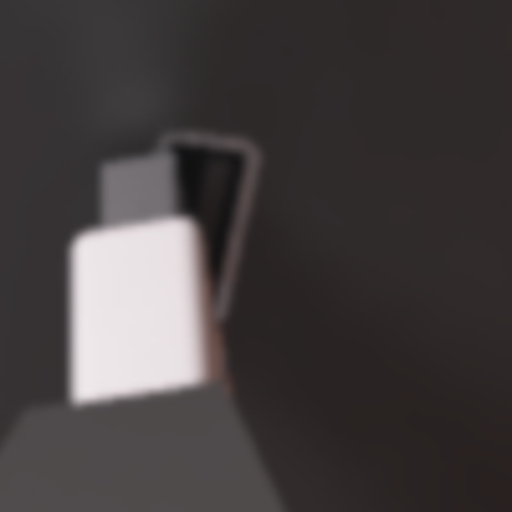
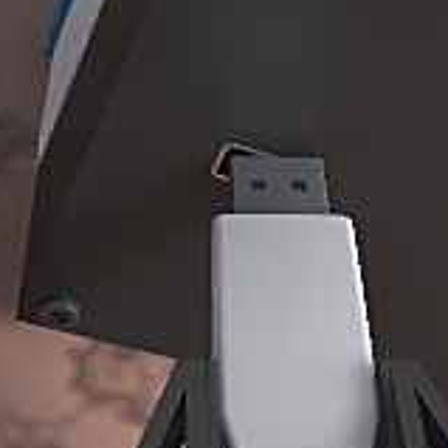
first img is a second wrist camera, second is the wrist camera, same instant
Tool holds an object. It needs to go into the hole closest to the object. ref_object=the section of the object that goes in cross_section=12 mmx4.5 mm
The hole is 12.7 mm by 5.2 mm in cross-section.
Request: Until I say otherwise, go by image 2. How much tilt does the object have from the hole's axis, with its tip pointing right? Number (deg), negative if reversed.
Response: 0.0
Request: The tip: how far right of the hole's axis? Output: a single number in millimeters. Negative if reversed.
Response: 1.3
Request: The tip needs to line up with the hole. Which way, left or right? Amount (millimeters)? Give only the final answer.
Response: Left, 1.3 mm
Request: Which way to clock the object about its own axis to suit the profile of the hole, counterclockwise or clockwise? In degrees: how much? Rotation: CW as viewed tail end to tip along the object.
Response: Clockwise, 19.8 degrees
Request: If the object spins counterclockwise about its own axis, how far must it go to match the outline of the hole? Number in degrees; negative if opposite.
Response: -19.8
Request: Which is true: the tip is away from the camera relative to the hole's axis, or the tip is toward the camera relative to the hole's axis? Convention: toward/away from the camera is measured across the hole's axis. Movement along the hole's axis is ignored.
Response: Toward
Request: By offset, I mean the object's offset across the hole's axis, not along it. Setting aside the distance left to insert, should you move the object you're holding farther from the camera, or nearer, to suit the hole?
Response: Farther
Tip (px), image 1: [153, 238]
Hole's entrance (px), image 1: [192, 230]
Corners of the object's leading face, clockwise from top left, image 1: [101, 163], [172, 151], [204, 312], [135, 323]
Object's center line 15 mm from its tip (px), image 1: [159, 371]
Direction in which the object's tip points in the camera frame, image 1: [0.02, -0.52, 0.86]
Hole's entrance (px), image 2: [265, 172]
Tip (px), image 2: [274, 168]
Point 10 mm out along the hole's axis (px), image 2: [269, 224]
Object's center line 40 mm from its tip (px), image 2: [296, 422]
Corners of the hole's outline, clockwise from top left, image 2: [229, 145], [315, 171], [299, 197], [214, 172]
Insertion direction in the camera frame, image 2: [0.01, -0.65, 0.76]
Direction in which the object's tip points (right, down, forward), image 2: [0.01, -0.65, 0.76]
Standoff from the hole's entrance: 1.9 mm
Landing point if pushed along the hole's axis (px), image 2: [273, 159]
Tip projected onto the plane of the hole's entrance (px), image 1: [152, 223]
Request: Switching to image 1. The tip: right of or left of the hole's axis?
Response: Left
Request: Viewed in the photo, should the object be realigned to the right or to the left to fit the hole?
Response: Right
